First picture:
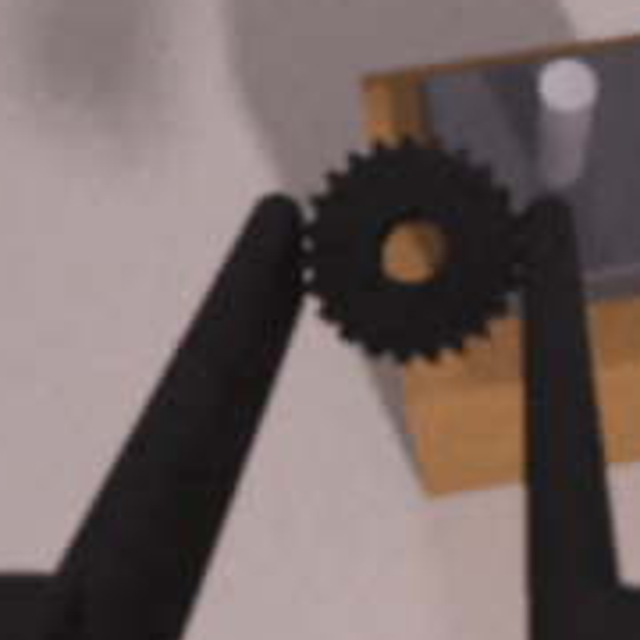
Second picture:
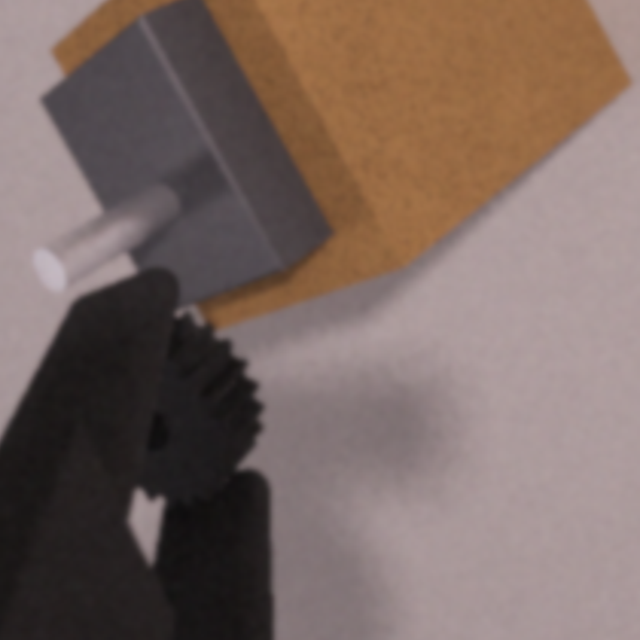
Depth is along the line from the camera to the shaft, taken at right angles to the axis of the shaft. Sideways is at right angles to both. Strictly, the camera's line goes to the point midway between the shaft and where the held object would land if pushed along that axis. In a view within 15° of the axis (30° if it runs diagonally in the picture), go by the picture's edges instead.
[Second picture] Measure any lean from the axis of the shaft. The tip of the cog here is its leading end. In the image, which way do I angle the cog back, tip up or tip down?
Tip down

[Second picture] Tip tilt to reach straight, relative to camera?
11° toward the camera.

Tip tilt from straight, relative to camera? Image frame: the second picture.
11° away from the camera.

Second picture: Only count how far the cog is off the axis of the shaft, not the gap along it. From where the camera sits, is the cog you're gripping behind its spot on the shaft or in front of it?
In front

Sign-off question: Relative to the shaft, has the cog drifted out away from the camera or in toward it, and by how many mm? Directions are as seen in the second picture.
In toward the camera, 21.0 mm

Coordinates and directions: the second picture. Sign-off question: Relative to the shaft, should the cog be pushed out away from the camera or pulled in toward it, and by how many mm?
Out away from the camera, 21.0 mm

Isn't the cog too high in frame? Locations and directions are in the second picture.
No

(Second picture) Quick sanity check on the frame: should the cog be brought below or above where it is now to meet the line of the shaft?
Above
